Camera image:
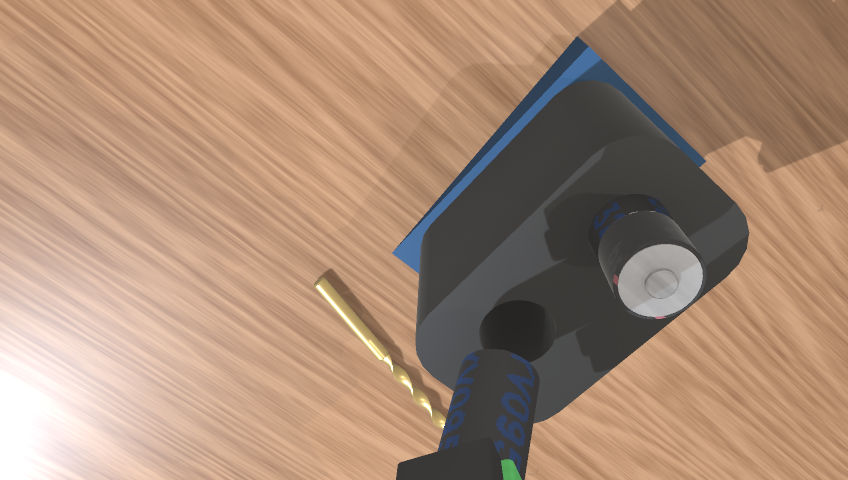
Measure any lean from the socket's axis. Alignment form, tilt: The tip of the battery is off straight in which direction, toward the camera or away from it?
The tip is off straight by 12° toward the camera.

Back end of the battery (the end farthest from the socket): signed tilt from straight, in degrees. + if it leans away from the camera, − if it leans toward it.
12°

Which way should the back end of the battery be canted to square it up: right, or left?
It should be canted right.

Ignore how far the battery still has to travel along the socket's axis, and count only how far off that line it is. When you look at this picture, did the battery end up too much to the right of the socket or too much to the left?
left
